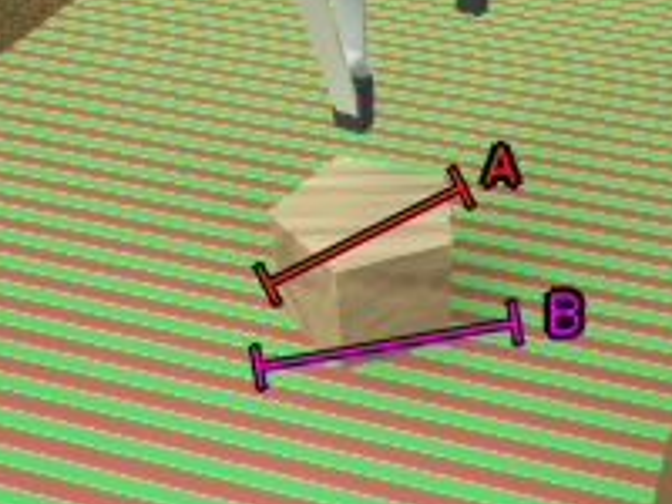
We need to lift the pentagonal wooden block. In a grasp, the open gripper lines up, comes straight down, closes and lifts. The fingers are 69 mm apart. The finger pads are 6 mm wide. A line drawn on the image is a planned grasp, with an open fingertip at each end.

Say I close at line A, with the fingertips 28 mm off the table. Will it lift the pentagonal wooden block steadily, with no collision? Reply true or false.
true
